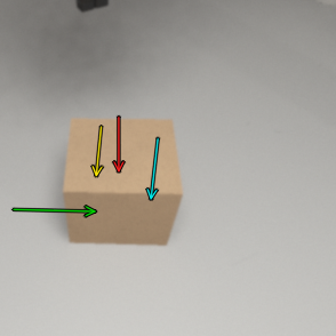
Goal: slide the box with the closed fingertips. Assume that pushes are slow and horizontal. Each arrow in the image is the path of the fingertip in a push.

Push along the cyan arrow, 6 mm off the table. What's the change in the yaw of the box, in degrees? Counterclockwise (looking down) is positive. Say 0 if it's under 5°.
-35
